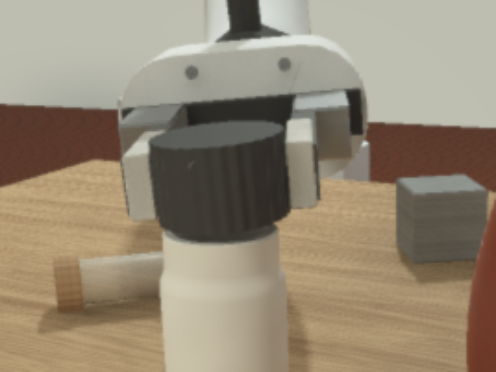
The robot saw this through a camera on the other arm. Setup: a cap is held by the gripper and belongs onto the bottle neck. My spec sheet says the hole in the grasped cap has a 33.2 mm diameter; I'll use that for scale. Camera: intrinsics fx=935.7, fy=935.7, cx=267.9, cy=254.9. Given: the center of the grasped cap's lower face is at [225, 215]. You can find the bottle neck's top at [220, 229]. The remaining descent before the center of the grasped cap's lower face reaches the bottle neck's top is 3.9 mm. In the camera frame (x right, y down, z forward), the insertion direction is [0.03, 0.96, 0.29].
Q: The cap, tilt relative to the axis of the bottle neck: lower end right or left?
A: right
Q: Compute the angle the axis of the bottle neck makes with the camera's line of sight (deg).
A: 75°
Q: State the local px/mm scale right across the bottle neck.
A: 3.6
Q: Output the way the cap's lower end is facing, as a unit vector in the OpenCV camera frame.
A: [0.09, 0.95, 0.31]
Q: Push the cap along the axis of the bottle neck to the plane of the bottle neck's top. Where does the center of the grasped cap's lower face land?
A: [225, 229]
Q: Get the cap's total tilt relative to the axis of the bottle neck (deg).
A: 3°
